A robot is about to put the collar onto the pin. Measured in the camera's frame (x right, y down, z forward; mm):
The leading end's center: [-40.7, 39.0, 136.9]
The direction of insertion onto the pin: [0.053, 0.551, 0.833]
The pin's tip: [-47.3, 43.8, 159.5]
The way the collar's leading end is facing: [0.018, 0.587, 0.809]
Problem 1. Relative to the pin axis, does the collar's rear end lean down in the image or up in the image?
Up
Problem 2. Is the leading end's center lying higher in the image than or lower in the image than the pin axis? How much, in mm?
Lower, 8 mm
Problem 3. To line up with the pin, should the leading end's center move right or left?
Left
